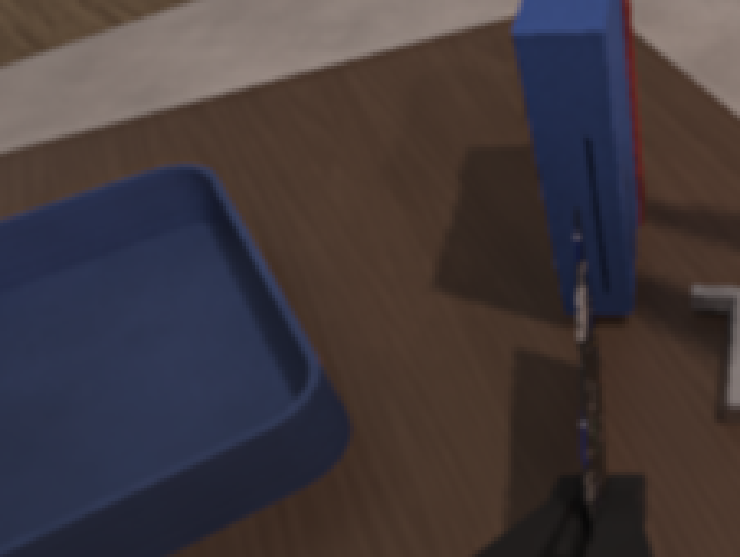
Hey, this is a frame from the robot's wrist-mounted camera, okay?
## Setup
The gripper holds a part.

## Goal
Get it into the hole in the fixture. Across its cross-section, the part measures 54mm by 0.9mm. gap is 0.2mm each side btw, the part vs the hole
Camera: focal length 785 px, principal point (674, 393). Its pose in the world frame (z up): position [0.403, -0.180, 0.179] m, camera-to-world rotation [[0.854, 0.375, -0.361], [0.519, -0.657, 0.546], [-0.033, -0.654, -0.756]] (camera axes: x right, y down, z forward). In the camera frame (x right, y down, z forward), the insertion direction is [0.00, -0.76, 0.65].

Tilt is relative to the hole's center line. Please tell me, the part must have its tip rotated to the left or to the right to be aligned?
To the right.
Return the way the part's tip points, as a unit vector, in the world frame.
[-0.61, 0.80, -0.02]
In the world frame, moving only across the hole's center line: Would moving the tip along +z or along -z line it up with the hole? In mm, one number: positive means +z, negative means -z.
8
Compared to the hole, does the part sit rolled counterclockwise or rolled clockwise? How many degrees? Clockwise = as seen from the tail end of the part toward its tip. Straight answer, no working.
0.0 deg
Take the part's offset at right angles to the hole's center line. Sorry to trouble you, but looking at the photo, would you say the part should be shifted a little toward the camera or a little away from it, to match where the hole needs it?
toward
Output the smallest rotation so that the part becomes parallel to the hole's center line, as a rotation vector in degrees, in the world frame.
[1, 1, -6]
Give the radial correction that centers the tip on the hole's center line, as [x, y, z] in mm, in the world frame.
[2.0, 1.2, 8.1]
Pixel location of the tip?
(588, 288)
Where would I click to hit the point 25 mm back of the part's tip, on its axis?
(591, 351)
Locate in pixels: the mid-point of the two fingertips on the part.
(602, 496)
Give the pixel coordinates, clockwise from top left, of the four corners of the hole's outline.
(584, 140), (590, 140), (609, 292), (605, 292)
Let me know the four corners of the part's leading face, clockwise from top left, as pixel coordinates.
(575, 210), (578, 210), (599, 353), (596, 353)
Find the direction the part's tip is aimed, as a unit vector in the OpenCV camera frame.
[-0.10, -0.73, 0.67]
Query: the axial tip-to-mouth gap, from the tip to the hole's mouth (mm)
18
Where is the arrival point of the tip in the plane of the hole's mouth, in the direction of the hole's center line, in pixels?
(593, 246)
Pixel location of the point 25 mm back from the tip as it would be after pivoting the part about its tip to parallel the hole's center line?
(581, 353)
